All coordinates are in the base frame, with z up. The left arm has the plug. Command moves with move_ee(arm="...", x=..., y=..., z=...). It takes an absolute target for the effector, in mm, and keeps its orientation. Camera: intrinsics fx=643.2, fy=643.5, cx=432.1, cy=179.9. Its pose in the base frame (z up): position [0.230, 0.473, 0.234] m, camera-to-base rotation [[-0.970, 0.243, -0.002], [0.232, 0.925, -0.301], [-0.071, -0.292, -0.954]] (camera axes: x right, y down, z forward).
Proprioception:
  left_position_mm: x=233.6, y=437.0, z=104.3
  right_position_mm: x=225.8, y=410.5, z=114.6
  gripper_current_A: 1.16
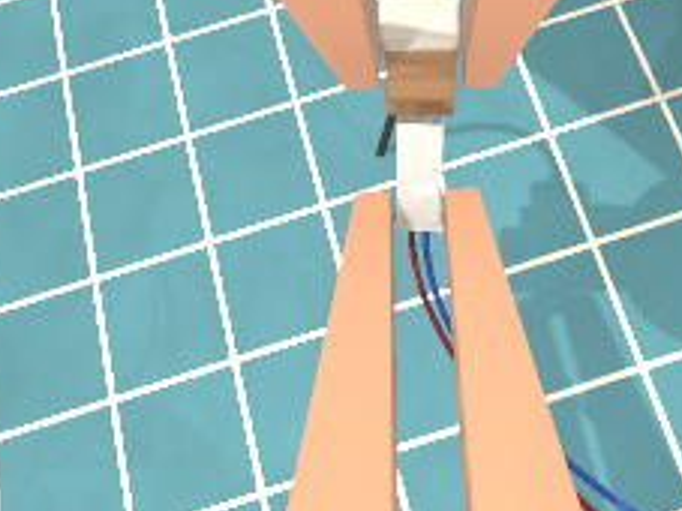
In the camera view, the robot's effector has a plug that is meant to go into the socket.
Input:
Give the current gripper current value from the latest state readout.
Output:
1.16 A
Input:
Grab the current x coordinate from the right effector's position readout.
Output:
225.8 mm
